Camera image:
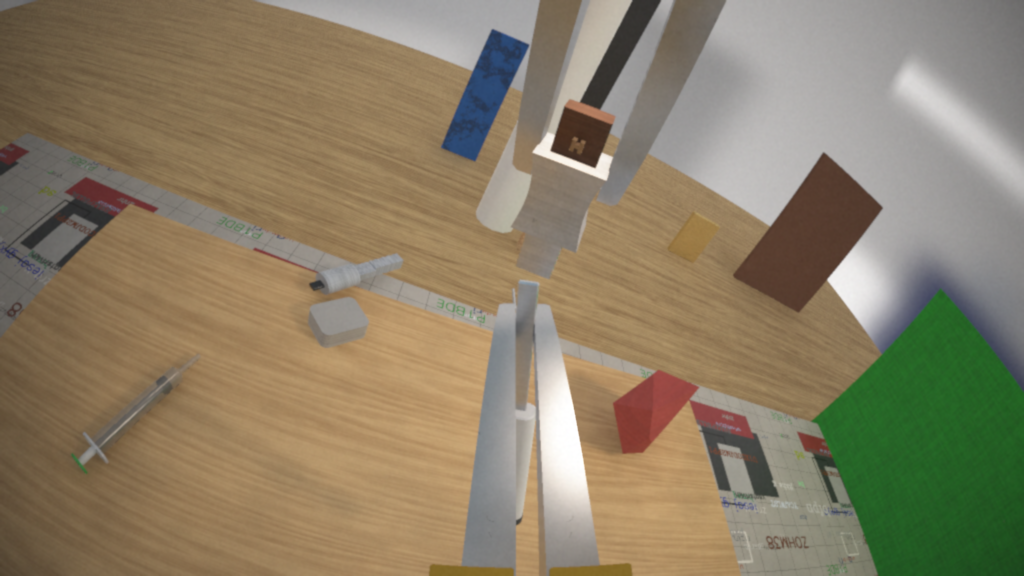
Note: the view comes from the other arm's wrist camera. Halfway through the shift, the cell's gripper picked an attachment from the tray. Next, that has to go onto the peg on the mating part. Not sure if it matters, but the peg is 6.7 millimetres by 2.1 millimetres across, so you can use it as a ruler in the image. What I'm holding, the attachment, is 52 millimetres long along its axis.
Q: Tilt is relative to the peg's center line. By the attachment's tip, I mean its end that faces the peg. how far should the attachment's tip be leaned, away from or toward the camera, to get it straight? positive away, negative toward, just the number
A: -13°
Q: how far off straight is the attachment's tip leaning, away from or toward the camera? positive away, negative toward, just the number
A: +13°
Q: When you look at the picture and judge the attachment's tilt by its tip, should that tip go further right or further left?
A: The tip should go further right.
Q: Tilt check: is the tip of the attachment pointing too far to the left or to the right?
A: left
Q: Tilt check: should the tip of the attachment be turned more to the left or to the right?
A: right
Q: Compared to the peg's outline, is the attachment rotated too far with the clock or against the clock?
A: with
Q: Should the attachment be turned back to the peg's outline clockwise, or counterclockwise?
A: counterclockwise
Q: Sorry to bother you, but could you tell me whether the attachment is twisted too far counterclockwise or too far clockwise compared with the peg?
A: Clockwise
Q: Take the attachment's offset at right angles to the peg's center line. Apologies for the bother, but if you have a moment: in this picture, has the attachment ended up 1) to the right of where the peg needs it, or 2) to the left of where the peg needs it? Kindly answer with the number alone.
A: 1
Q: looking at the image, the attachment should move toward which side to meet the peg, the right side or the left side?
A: the left side
